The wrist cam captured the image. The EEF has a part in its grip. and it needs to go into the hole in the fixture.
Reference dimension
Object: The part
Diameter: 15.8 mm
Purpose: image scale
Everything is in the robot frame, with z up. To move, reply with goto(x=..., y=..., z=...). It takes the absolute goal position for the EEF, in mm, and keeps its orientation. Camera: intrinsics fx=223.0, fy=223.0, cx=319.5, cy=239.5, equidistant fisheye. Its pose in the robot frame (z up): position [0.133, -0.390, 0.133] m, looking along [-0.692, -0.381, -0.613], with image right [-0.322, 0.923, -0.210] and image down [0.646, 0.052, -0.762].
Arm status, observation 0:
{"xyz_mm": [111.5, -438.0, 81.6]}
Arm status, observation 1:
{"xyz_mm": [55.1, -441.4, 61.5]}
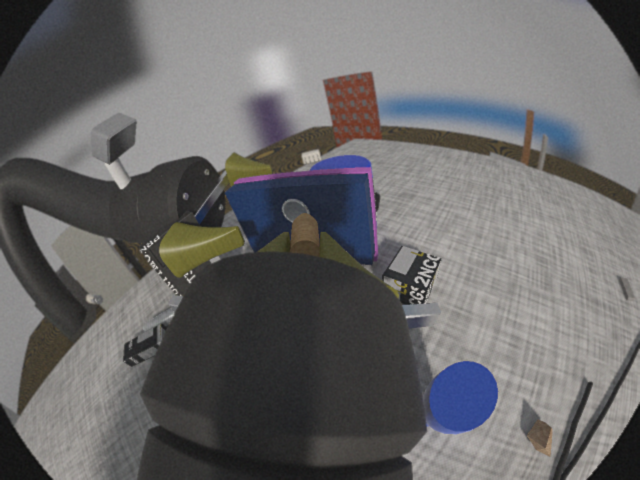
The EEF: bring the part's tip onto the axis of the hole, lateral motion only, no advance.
goto(x=55.1, y=-450.8, z=63.1)
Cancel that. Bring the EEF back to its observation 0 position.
goto(x=111.5, y=-438.0, z=81.6)
